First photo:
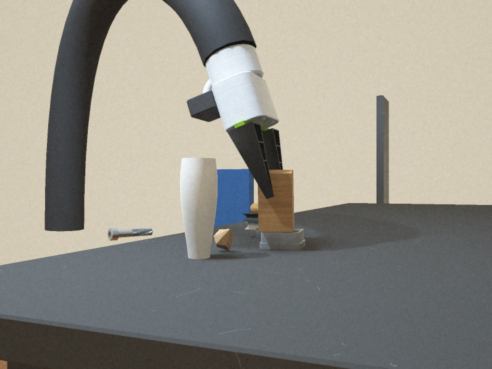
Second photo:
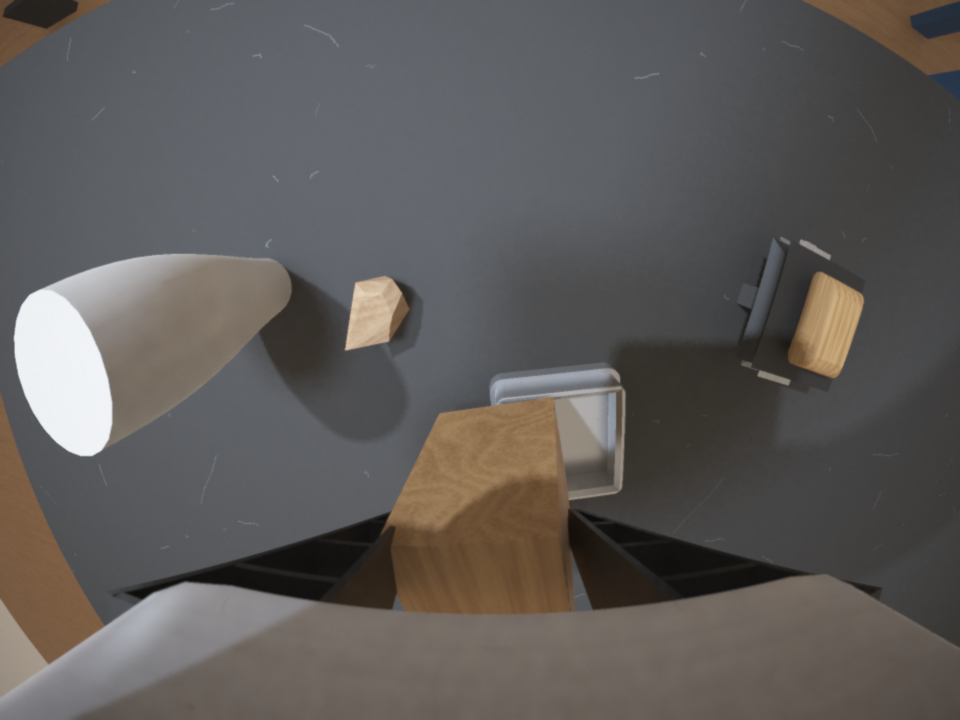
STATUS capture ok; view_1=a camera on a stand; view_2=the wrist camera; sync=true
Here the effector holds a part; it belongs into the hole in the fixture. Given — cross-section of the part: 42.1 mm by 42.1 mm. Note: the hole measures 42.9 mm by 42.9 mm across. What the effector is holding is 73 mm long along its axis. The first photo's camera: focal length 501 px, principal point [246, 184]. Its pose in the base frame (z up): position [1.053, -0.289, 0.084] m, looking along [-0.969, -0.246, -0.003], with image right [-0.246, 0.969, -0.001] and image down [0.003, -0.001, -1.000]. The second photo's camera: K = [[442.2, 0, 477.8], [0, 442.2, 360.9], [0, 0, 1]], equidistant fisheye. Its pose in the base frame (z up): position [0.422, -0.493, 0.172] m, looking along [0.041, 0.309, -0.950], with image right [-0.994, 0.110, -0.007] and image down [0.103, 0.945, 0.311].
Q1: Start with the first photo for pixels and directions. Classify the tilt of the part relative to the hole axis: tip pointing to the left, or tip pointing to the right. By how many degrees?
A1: Right, 1 degree
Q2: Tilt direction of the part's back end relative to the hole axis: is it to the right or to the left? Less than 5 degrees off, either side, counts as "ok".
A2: ok
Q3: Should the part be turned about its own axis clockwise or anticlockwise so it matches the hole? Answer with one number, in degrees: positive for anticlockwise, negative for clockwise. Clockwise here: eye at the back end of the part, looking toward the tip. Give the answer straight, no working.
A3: -6
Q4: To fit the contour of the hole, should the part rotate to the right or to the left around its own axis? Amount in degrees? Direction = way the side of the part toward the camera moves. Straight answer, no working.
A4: Left, 6 degrees
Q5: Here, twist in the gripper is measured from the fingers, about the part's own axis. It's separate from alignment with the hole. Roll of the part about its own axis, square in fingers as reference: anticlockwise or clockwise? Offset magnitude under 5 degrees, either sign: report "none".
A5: Anticlockwise
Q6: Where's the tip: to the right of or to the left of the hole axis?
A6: Left
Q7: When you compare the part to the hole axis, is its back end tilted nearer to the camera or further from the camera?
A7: Nearer
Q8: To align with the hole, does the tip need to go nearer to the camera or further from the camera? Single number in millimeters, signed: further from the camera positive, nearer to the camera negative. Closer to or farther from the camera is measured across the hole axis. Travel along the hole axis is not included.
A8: 21.8
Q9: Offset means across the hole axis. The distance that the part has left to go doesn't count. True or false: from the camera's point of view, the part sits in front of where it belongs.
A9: True
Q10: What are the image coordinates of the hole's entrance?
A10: [282, 230]
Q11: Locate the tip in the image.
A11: [277, 228]
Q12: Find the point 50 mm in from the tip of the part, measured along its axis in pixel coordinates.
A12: [276, 189]
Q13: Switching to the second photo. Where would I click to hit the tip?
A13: [506, 454]
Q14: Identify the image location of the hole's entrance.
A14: [564, 450]
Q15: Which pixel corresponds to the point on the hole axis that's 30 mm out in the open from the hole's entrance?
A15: [578, 494]
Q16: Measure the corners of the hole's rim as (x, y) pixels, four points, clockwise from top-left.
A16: [505, 406], [617, 394], [615, 487], [513, 500]
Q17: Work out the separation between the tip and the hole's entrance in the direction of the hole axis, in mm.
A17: 4.2 mm
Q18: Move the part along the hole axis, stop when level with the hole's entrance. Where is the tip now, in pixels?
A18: [505, 449]
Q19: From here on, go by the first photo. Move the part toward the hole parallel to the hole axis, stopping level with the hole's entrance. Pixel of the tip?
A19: [277, 231]
